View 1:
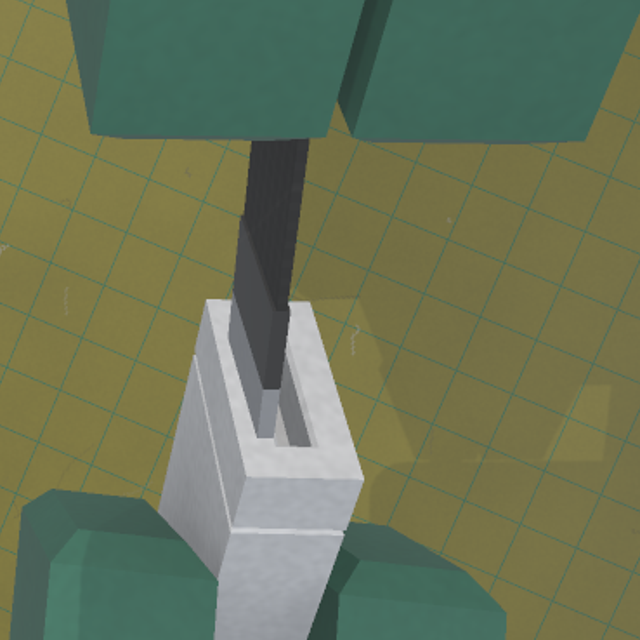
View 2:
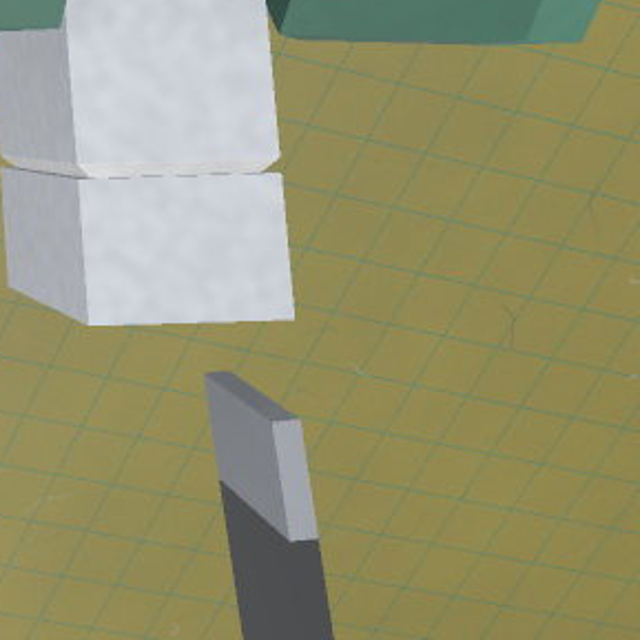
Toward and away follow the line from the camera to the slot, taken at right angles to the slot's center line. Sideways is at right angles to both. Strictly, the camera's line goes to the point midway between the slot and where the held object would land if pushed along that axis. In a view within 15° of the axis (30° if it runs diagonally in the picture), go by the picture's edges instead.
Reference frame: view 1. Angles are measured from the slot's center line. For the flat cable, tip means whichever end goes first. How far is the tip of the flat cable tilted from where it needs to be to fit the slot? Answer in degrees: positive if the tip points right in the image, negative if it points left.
+6°
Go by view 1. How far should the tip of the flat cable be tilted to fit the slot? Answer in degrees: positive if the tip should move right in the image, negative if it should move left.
-6°
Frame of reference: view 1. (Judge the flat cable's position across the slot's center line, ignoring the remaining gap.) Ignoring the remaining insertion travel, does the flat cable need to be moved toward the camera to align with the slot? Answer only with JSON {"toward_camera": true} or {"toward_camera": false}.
{"toward_camera": false}
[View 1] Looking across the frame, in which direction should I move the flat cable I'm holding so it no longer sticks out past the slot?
To the right.
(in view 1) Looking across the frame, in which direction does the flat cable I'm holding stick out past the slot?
To the left.
